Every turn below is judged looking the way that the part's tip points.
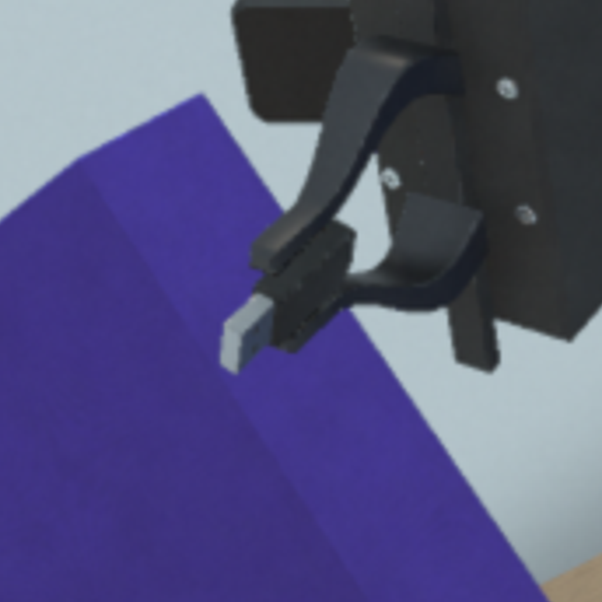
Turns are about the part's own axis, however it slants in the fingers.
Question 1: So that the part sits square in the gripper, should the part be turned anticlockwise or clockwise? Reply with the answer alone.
Clockwise

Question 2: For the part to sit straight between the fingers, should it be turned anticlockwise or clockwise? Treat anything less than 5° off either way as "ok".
Clockwise
